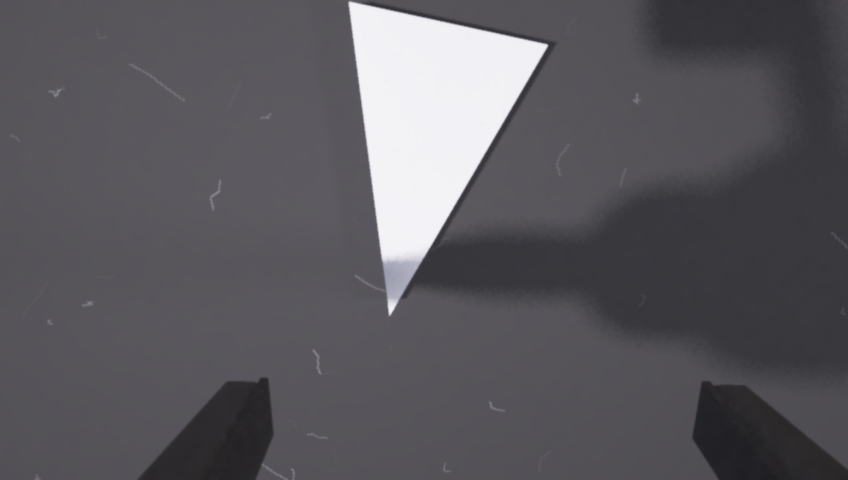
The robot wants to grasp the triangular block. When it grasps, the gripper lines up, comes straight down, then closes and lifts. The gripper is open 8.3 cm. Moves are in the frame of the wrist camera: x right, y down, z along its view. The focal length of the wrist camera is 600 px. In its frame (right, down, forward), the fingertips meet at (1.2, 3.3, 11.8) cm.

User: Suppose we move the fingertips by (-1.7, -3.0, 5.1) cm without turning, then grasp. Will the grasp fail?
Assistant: Yes

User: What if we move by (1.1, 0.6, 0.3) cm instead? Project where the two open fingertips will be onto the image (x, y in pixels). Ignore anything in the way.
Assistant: (327, 430) and (742, 434)

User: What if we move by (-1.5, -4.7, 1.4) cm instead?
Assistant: (216, 173) and (596, 173)

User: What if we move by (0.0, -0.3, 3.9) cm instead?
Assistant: (309, 353) and (627, 355)
